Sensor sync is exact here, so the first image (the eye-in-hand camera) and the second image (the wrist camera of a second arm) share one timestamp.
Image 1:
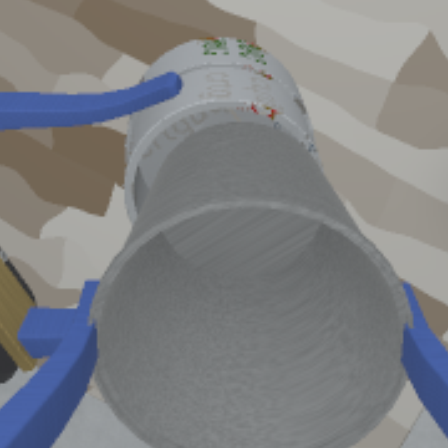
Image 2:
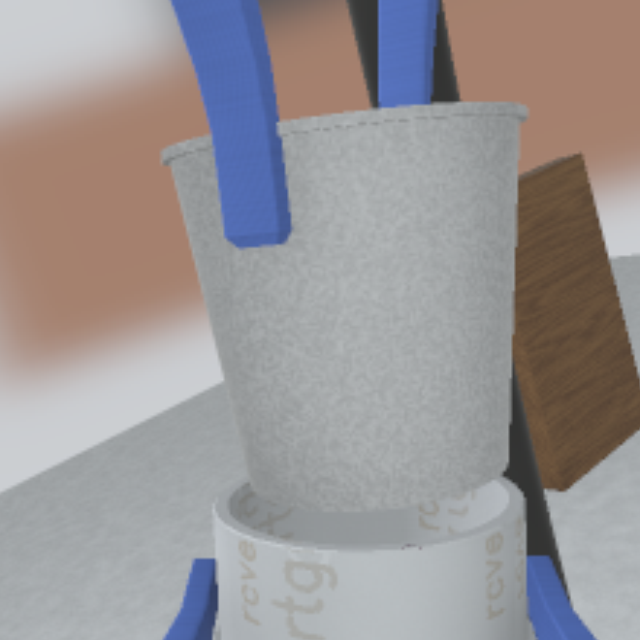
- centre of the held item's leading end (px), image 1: (239, 202)
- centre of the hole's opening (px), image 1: (224, 192)
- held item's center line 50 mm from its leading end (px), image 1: (245, 301)
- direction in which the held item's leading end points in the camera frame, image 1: [0.04, -0.31, 0.95]
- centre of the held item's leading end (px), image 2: (377, 467)
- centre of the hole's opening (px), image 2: (366, 495)
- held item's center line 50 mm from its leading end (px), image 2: (350, 220)
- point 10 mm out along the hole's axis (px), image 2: (364, 446)
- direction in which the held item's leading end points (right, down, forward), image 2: [0.12, 0.99, 0.13]
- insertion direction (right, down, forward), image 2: [0.05, 0.99, 0.12]
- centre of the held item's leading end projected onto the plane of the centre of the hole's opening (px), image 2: (378, 489)
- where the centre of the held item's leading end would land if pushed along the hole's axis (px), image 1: (238, 194)

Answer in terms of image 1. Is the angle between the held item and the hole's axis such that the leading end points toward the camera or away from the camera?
away

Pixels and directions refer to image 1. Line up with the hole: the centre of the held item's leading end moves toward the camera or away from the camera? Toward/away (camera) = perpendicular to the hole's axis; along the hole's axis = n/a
toward

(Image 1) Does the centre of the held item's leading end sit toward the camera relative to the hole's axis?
no

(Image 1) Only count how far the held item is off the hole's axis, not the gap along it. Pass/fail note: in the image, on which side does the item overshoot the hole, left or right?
Right

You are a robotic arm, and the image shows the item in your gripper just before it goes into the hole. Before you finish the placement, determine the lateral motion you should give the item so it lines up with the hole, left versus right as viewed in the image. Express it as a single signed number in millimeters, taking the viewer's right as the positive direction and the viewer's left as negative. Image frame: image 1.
-4.0 mm

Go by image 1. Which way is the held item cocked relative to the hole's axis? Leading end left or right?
right

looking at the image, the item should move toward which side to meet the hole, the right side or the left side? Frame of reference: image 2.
the left side

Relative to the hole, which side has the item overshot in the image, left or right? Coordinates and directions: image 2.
Right
